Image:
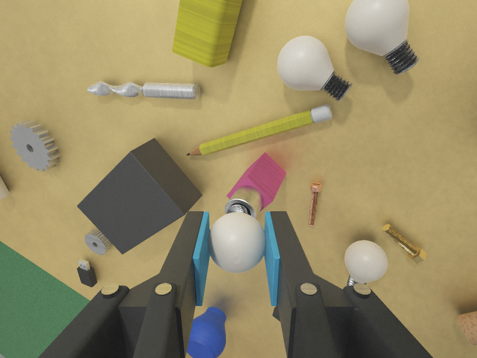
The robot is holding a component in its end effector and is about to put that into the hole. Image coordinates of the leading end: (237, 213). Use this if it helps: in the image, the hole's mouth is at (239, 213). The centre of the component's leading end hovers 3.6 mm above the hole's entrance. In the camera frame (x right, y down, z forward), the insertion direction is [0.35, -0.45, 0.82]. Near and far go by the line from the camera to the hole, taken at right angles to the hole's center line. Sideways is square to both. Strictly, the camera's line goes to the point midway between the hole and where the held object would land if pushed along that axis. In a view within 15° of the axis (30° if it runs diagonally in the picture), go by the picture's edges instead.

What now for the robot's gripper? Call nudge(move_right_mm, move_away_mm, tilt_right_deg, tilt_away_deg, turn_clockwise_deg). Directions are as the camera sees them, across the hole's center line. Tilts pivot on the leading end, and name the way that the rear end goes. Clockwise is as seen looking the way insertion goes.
nudge(1.0, 1.9, -14, 17, 0)
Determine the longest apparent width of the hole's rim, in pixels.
24
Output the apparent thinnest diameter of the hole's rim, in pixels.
18
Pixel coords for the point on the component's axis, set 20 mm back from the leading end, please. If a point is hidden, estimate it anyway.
(237, 233)
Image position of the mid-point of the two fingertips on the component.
(237, 231)
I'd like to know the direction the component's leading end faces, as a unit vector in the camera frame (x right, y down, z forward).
[0.00, -0.35, 0.94]
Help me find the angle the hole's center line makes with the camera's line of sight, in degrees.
40
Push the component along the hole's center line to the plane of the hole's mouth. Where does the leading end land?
(239, 210)
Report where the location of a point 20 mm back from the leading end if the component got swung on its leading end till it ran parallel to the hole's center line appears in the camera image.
(222, 236)
